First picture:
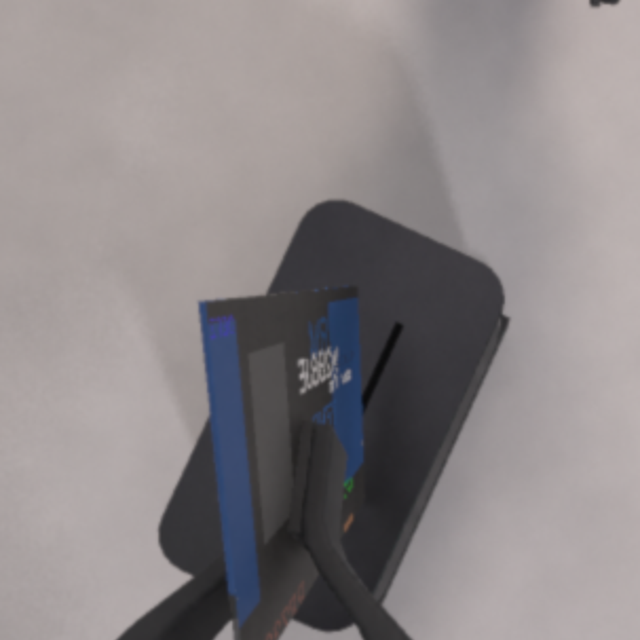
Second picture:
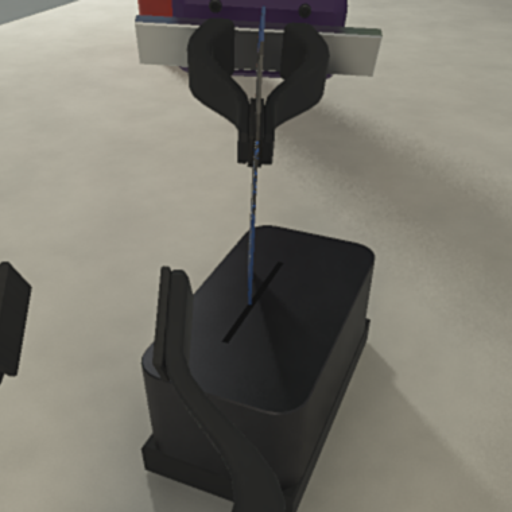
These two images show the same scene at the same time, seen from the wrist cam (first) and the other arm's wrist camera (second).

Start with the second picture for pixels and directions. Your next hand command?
Swing the held workpiece's back end 2.7° to the left and 19.2° nearer to the camera, pivoting on its tip. Twist it 22.9° clockwise, as seen from its back end. Move the held workpiece 2 mm to the right and 4 mm further from the camera. Then guide it straight in.
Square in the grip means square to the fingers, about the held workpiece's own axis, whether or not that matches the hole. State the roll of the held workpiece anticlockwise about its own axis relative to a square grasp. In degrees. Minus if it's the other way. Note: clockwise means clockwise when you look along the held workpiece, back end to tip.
0.0
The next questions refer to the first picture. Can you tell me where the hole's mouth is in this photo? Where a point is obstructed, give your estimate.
(357, 417)
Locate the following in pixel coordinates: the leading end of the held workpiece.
(359, 397)
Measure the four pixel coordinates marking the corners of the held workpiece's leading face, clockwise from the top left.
(354, 291), (357, 291), (365, 494), (361, 493)
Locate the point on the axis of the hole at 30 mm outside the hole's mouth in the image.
(335, 400)
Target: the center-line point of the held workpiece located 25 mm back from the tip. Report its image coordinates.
(336, 418)
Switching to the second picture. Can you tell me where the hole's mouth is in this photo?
(255, 298)
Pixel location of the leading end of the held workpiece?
(249, 282)
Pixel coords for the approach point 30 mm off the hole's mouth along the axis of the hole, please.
(255, 230)
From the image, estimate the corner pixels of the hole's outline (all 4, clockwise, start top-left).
(278, 261), (283, 262), (228, 343), (221, 341)
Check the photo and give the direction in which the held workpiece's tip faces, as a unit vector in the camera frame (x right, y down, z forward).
[-0.05, 0.94, 0.34]
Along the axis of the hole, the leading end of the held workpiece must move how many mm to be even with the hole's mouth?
10 mm
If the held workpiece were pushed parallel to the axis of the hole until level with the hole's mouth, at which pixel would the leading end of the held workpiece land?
(249, 304)
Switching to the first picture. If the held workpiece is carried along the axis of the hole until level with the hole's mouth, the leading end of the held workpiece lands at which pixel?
(365, 403)
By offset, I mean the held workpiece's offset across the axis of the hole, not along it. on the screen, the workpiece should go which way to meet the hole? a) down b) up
a
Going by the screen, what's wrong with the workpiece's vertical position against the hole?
It's high
